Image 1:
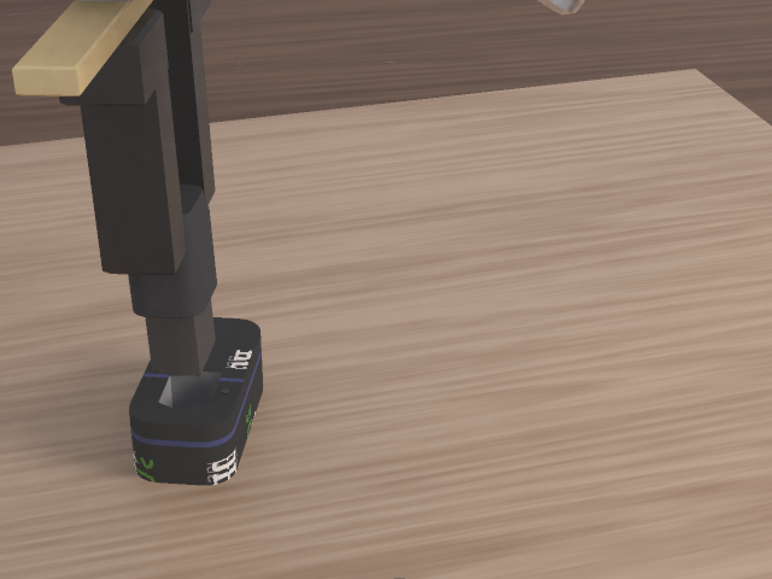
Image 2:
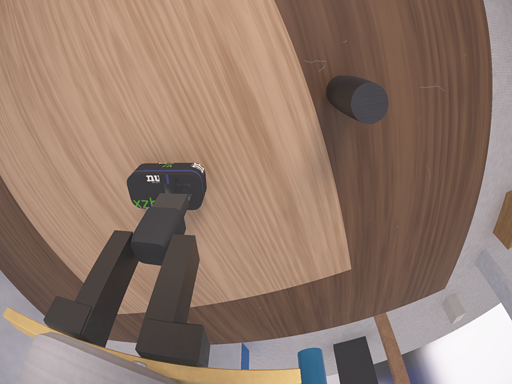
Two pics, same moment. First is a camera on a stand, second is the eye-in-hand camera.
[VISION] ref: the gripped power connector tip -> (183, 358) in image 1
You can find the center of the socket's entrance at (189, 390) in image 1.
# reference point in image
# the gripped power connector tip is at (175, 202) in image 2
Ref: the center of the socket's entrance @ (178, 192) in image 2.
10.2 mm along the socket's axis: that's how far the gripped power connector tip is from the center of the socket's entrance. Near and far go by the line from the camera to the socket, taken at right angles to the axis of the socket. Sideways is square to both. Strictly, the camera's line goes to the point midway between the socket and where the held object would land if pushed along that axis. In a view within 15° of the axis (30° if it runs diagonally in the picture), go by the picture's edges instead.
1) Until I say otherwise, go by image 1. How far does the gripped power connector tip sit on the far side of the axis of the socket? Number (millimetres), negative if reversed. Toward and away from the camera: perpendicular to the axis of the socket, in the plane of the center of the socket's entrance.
-0.5
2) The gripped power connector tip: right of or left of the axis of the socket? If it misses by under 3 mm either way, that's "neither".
neither
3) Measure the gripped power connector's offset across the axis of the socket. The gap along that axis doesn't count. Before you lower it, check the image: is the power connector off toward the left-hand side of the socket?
Yes
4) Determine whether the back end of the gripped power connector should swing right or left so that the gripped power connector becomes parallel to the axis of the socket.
right
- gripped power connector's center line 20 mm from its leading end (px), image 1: (174, 288)
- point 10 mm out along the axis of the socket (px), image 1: (187, 357)
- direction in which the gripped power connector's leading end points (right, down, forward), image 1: [0.04, 0.89, 0.45]
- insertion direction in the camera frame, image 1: [0.00, 0.87, 0.49]
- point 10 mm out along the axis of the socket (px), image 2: (174, 200)
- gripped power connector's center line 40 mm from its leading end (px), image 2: (153, 248)
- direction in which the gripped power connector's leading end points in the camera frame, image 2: [0.04, -0.55, 0.83]
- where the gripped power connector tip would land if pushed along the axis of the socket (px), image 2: (179, 193)
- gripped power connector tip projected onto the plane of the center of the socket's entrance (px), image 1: (185, 391)
